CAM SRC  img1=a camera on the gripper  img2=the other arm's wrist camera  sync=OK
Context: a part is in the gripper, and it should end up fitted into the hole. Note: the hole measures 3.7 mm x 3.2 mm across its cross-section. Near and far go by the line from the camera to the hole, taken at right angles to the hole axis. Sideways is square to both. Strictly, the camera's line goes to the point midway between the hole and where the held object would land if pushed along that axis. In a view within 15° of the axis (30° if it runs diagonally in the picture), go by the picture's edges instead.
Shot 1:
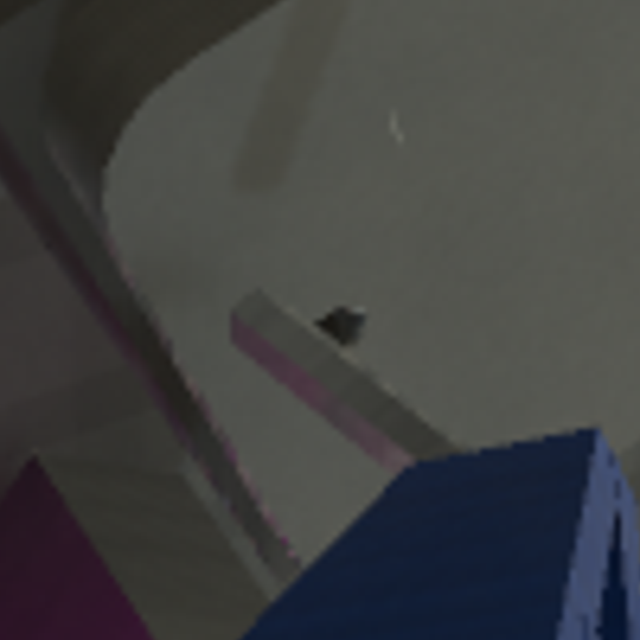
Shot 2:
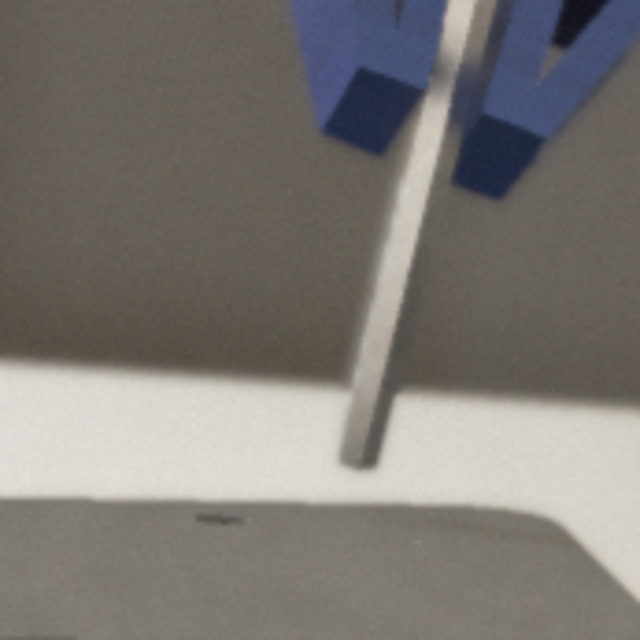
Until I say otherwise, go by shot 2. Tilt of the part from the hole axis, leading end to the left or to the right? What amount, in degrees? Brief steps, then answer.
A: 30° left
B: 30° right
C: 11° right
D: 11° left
Leading end at (355, 465)
20 mm back along its center line: (429, 165)
If it were straight, that would be at (370, 151)
The difference has a component of 59.0 px to the right
At about 15.97 px/mm, that's 59.0 / 15.97 = 3.7 mm
Its rear end leans asin(3.7 / 20) = 11° that way, so its leading end points to the left
Answer: D

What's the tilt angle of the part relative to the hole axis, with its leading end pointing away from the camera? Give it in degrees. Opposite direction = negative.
9

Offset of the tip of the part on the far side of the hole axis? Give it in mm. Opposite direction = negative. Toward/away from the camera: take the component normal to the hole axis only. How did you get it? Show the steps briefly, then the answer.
Shot 2: leading end at (355, 465), hole at (221, 518)
Shot 1: leading end at (252, 317), hole at (333, 336)
Let g be the gap along the axis, d the offset away from shot 2's camera, and s the offset to the right in shot 2
s ≈ 8.5 mm
In shot 2 it looks 3.7 mm out along the axis: 0.98 g + 0.18 d = 3.7
In shot 1 it looks -2.5 mm across the axis (right is positive): -0.97 d + 0.23 s = -2.5
Solving: g = 2.9 mm, d = 4.6 mm
Answer: 4.6

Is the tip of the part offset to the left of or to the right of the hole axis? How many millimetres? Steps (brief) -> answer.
Leading end at (355, 465), hole at (221, 518)
Gap along the axis ≈ 3.0 mm
Pushed straight in, it lands at (353, 510)
Its miss has a component of 131.5 px to the right
Scale that way ≈ 15.45 px/mm
Offset = 131.5 / 15.45 = 8.5 mm
Answer: Right, 8.5 mm

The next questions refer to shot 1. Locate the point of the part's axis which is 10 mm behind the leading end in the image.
(376, 416)

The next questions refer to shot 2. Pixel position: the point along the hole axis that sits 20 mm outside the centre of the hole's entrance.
(232, 200)

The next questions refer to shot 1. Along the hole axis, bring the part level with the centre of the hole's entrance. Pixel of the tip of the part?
(222, 276)

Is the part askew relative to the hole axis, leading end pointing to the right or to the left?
Left

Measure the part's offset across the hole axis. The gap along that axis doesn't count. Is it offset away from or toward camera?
Toward

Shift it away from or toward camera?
Away
